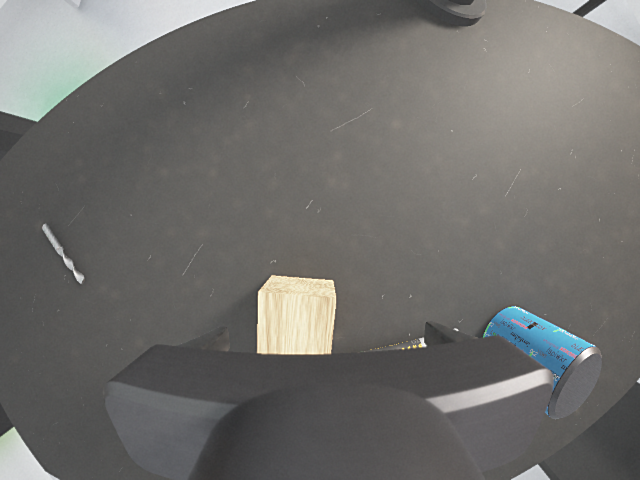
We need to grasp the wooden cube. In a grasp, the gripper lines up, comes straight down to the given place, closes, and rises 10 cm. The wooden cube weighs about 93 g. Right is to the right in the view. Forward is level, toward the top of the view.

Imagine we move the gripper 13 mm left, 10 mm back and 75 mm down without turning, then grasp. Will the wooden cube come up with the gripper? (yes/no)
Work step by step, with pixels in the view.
Open fingertips: (244, 309) and (375, 307)
Their height above the table: 27 mm
Way in: clear.
The fingers overlap it by 26 mm from their tips.
Width at the pads: 54 mm
Once gripped, the pads press on it about 5° from head-on.
Weight: about 93 g
Center of mass: (298, 317), 7 mm horizontally from the middle of where it's gripped
The pads can hold that.
Answer: yes
